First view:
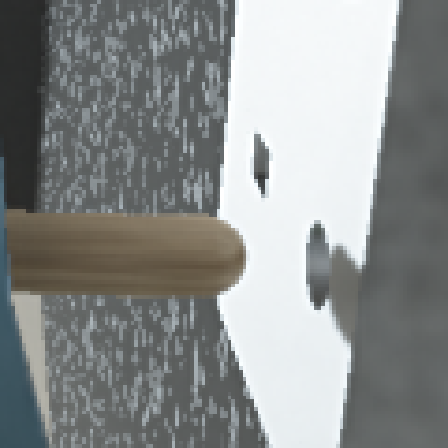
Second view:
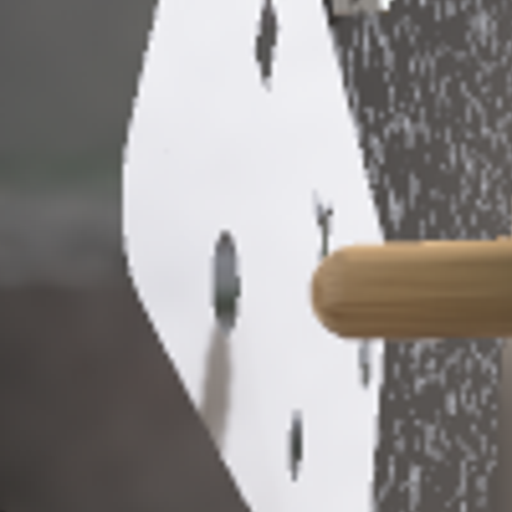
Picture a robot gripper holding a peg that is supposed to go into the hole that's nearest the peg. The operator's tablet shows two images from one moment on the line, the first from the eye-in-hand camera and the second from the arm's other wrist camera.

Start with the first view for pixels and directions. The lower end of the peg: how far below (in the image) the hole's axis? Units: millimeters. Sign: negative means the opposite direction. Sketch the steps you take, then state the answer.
Tip at x=246, y=257, hole at x=317, y=265
Gap along the axis ≈ 7.6 mm
Pushed straight in, it lands at x=319, y=257
Its miss has a component of 8.1 px toward the top of the picture
Scale that way ≈ 9.59 px/mm
Offset = 8.1 / 9.59 = 0.8 mm
=> -0.8
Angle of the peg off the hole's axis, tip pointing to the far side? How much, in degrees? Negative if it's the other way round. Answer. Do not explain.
-1
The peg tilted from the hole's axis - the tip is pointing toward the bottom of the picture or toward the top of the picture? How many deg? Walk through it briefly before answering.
Tip at x=246, y=257
20 mm back along its center line: x=53, y=253
If it were straight, that would be at x=54, y=256
The difference has a component of 2.9 px toward the top of the picture
At about 9.56 px/mm, that's 2.9 / 9.56 = 0.3 mm
Its rear end leans asin(0.3 / 20) = 1° that way, so its tip points toward the bottom of the picture
=> Down, 1 degree
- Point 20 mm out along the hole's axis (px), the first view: x=125, y=264
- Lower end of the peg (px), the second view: x=310, y=294
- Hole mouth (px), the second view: x=226, y=283
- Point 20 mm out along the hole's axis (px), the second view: x=447, y=281
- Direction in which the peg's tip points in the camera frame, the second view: [-1.00, 0.04, -0.02]
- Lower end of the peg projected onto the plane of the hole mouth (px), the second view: x=228, y=294
